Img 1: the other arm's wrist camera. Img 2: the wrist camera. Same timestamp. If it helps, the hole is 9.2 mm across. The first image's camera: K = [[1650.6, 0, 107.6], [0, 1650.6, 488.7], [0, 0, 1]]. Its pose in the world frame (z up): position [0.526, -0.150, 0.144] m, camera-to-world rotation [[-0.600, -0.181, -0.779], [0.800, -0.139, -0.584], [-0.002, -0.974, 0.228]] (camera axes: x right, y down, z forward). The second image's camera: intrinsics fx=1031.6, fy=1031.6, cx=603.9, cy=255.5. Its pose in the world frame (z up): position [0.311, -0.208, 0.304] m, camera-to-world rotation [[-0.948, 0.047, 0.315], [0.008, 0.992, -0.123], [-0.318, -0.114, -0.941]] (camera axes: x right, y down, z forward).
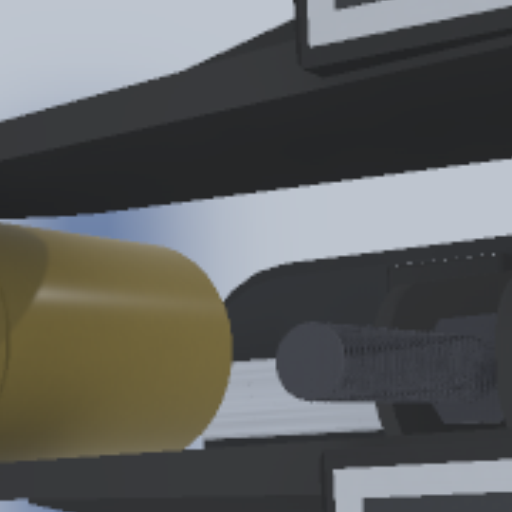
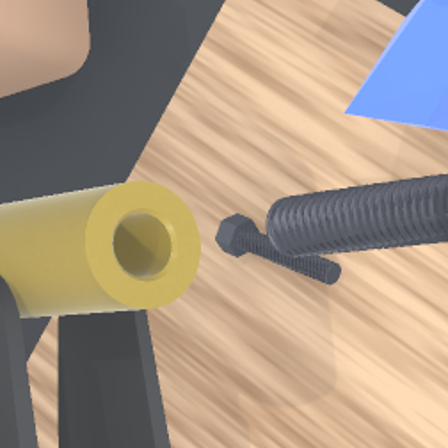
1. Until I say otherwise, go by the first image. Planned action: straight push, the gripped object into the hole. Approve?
Yes. It's lined up and straight, so push it straight in.
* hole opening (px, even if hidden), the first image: (139, 353)
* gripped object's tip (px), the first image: (308, 361)
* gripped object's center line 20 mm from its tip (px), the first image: (398, 365)
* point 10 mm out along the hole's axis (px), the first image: (203, 356)
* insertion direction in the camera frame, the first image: [-0.58, 0.04, -0.81]
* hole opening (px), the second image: (145, 244)
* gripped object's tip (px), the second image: (288, 227)
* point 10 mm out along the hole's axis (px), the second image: (191, 239)
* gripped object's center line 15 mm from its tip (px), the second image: (375, 216)
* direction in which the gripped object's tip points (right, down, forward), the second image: [-0.85, 0.07, 0.52]
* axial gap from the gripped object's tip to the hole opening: 29.2 mm
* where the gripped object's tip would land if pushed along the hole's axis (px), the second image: (145, 244)
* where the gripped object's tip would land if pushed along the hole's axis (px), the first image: (139, 353)
